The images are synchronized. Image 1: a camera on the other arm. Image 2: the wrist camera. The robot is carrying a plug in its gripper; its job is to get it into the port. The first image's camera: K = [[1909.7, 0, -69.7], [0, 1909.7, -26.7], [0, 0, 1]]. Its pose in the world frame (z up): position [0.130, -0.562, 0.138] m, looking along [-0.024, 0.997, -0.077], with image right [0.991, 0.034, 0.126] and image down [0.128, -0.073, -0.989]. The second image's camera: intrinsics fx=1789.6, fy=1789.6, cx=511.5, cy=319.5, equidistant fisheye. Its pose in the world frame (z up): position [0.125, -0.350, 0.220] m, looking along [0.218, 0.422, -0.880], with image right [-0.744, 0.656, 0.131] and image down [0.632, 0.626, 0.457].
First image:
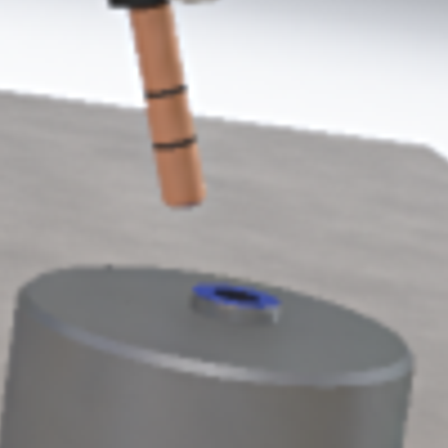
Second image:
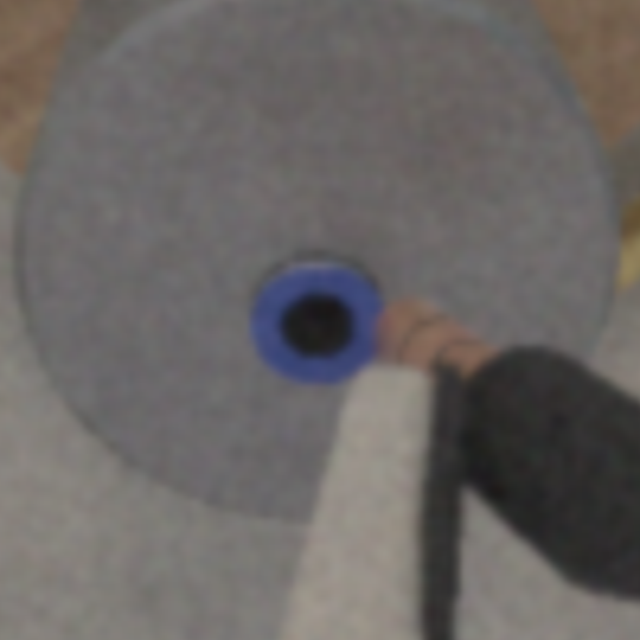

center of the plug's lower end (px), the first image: (185, 204)
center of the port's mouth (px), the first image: (236, 295)
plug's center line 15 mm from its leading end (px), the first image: (167, 102)
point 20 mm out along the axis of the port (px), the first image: (255, 158)
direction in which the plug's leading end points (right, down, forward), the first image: [0.19, 0.97, 0.11]
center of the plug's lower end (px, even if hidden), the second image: (406, 332)
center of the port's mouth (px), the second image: (318, 325)
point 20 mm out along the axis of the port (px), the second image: (327, 440)
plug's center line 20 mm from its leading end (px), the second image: (480, 391)
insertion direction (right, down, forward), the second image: [-0.13, -0.46, 0.88]
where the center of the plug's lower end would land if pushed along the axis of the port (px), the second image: (396, 271)
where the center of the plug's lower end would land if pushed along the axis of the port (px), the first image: (174, 286)

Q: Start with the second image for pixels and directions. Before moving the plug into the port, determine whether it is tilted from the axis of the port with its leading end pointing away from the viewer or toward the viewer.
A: away

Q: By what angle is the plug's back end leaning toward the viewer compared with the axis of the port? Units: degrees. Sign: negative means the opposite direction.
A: 13.5

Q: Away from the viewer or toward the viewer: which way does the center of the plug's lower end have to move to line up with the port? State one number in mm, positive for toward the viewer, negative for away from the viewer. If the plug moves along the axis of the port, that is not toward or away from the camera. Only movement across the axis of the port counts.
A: -4.5

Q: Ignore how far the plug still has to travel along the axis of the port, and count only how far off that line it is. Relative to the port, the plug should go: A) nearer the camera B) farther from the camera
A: B
